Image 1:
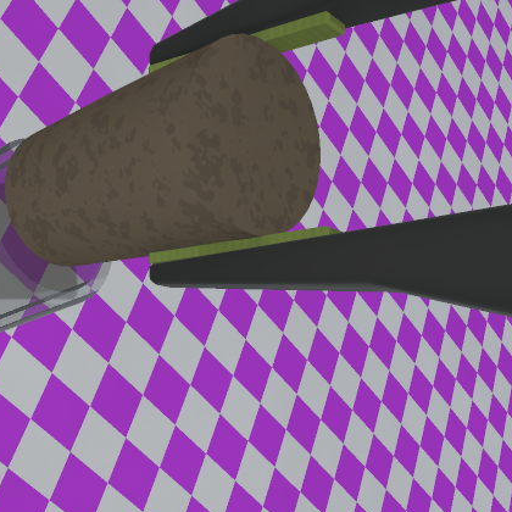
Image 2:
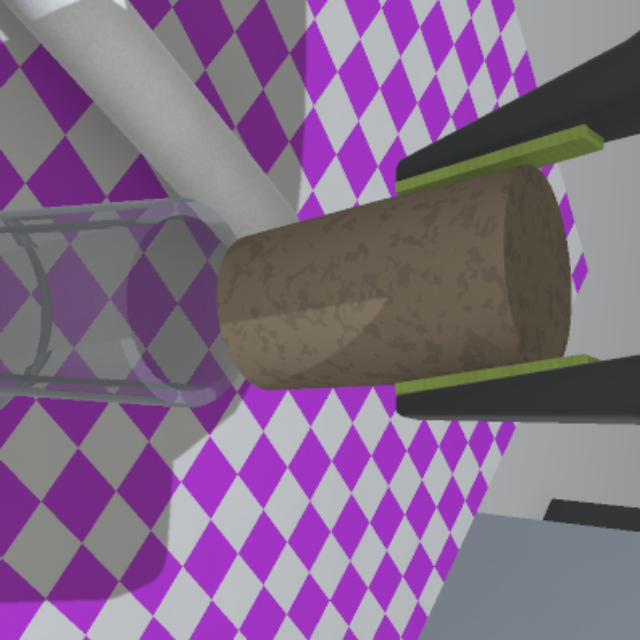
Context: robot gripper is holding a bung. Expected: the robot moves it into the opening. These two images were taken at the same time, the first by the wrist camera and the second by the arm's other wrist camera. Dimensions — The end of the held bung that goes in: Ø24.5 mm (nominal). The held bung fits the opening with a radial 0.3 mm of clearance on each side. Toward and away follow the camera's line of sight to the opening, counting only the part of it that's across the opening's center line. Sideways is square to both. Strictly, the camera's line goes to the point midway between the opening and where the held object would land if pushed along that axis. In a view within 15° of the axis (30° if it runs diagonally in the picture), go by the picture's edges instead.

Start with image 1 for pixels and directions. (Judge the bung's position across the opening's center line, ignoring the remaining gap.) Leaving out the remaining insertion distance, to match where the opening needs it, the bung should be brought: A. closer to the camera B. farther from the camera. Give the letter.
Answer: B
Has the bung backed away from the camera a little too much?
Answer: No
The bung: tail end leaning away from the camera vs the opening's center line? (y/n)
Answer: no
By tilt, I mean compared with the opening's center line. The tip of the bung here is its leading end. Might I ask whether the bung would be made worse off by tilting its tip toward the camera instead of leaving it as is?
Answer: No
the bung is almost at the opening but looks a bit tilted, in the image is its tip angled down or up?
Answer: its tip is angled up.
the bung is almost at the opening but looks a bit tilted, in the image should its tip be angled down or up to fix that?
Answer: its tip should be angled down.
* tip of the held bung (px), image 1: [61, 198]
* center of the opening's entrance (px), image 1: [51, 221]
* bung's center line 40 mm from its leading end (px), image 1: [241, 141]
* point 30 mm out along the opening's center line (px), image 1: [176, 162]
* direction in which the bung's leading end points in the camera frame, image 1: [-0.65, 0.00, 0.76]
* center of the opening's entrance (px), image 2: [189, 305]
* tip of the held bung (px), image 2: [262, 314]
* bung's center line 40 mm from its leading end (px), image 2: [518, 275]
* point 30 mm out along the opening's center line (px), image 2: [357, 305]
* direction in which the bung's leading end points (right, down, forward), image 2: [-0.88, 0.00, 0.48]
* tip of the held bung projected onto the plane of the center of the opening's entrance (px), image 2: [214, 313]
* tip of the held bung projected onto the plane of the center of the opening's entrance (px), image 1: [26, 216]
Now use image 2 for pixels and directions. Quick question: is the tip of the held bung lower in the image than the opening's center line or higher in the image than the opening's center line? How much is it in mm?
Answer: lower, 1.2 mm
